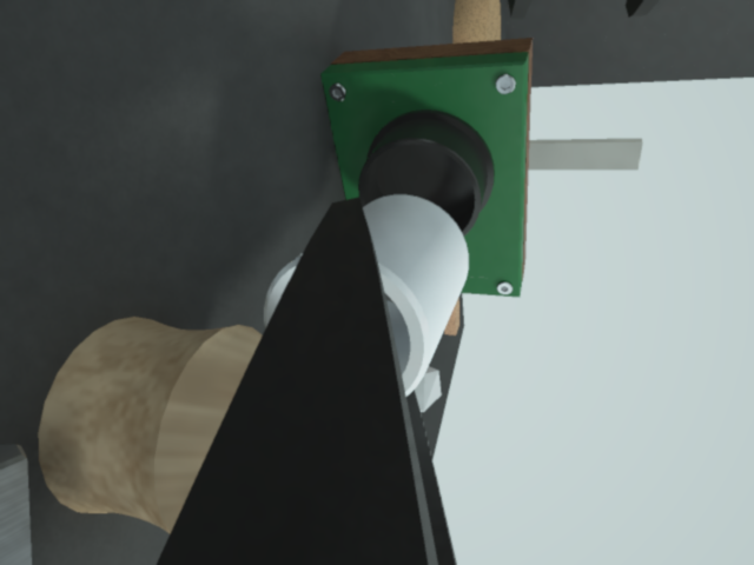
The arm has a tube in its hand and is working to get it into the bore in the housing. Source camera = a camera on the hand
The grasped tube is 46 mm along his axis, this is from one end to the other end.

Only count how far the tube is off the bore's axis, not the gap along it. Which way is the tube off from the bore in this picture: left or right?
right
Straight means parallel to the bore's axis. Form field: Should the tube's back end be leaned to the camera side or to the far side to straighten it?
The back end should be leaned 14° to the far side.
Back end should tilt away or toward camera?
away
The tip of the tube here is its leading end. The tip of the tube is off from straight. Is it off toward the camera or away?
away
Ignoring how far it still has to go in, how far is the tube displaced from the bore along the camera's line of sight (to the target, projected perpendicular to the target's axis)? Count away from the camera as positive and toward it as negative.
+0.8 mm
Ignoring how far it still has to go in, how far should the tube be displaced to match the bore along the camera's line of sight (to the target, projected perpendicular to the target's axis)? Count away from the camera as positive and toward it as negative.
-0.8 mm
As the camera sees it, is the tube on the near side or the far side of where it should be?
the far side
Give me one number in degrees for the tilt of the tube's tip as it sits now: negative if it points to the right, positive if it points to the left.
-7°
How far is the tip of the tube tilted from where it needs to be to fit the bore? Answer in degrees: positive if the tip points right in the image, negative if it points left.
+7°
